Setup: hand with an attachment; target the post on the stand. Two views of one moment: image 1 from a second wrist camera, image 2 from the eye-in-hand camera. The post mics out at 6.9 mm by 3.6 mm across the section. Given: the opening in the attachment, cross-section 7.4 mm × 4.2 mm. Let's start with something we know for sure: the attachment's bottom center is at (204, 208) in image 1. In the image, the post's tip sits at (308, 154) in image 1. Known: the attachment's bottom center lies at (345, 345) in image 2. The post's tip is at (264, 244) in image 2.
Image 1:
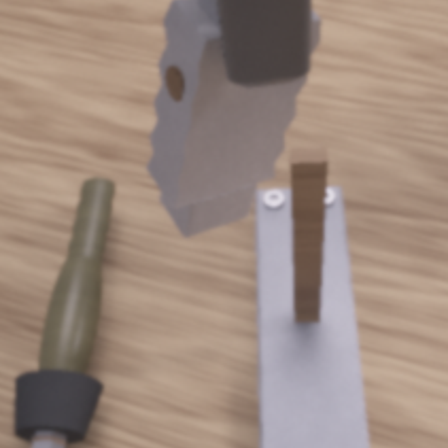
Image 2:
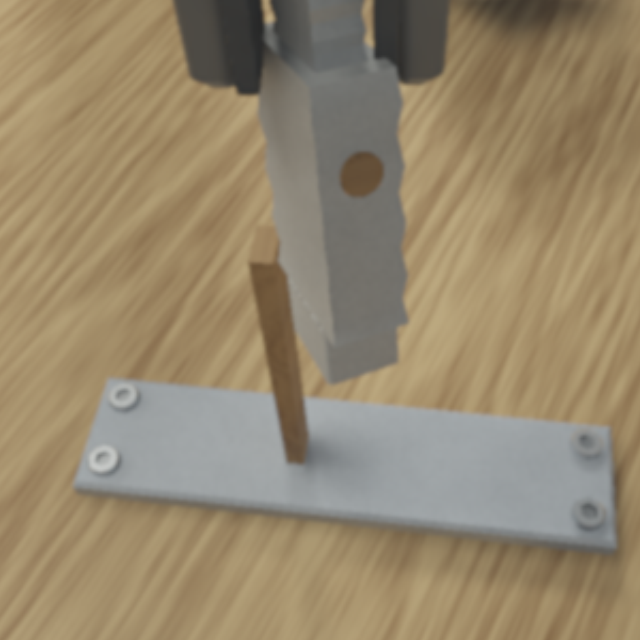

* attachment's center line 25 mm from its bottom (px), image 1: (230, 92)
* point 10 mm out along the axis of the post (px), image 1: (309, 116)
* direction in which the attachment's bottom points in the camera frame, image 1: [-0.23, 0.61, 0.76]
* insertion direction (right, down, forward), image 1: [0.03, 0.56, 0.83]
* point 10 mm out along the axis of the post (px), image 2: (256, 194)
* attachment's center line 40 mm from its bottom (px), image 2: (316, 29)
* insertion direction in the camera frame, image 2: [0.03, 0.56, 0.83]
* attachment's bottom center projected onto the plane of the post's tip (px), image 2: (346, 361)
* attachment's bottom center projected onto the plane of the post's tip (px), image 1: (206, 221)
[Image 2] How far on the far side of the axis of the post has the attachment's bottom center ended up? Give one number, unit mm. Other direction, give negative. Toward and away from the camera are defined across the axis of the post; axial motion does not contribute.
-21
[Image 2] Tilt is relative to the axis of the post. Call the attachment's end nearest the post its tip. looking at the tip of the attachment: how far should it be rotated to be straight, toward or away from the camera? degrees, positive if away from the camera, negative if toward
+16°
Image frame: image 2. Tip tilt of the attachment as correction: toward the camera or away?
As correction, the tip should be tilted 16° away from the camera.
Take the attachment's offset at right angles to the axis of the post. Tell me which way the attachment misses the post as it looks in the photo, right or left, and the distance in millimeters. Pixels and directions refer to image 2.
Right, 9 millimeters
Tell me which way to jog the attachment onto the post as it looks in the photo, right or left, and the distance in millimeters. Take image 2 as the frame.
Left, 9 millimeters
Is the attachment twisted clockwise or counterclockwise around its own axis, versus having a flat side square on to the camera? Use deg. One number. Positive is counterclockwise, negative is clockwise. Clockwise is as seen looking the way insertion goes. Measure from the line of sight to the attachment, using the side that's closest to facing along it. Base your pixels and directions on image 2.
19
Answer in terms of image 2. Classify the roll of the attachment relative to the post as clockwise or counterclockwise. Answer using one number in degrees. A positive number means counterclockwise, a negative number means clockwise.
31
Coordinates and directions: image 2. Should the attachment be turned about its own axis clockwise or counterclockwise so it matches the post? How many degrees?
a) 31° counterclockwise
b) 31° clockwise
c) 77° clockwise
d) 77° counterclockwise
b
